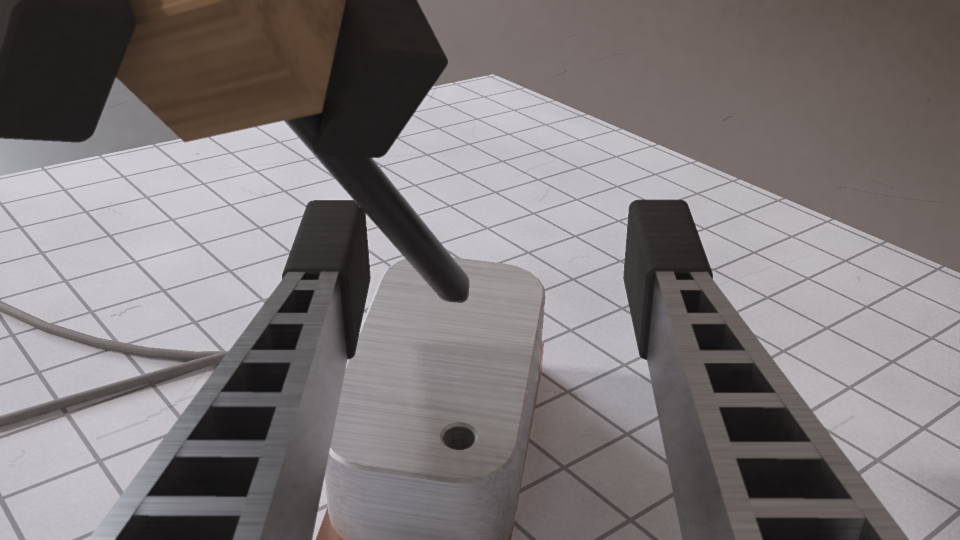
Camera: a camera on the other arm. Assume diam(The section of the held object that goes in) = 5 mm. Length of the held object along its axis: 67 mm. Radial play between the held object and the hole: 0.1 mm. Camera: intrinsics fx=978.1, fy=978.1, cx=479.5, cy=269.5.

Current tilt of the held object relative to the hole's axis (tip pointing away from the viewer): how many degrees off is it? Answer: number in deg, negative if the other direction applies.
21
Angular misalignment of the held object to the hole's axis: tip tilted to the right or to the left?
Right
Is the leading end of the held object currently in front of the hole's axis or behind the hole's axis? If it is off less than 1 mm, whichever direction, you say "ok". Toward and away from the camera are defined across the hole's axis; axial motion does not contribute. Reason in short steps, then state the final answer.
Tip at (461, 296), hole at (459, 435)
Gap along the axis ≈ 29.5 mm
Pushed straight in, it lands at (459, 438)
Its miss has a component of 2.5 px toward the viewer
Scale that way ≈ 4.52 px/mm
Offset = 2.5 / 4.52 = 0.6 mm
Final answer: ok
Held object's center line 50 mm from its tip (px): (270, 70)
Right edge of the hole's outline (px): (475, 436)
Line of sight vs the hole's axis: 44 deg
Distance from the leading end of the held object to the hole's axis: 0.6 mm
